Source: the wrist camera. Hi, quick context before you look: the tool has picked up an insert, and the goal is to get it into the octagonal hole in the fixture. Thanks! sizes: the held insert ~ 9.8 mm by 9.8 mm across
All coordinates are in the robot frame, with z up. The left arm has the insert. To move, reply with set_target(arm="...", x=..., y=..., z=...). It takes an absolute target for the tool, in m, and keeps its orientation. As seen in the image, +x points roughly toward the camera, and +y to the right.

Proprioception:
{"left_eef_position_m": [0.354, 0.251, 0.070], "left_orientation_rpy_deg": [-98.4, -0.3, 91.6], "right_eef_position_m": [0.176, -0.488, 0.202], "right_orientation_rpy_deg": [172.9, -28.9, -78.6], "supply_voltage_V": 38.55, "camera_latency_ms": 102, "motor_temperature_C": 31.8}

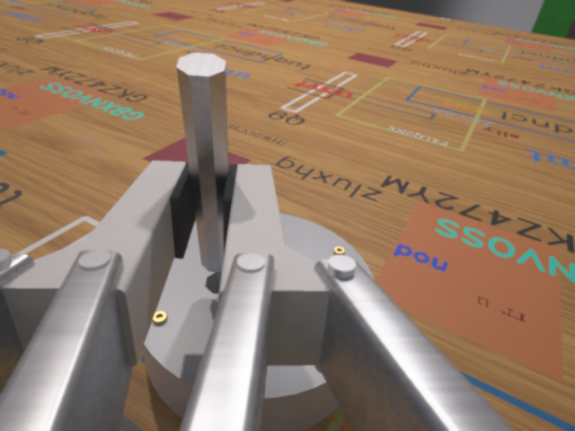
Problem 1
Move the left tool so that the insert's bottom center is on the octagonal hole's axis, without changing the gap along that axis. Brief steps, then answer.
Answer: Now at [0.354, 0.251, 0.070]
Move by [-0.002, 0.001, 0.000]
x: 0.354 - 0.002 = 0.352
y: 0.251 + 0.001 = 0.252
z: 0.070 + 0.000 = 0.070
So: set_target(arm="left", x=0.352, y=0.252, z=0.070)

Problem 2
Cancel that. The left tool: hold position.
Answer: set_target(arm="left", x=0.354, y=0.251, z=0.070)
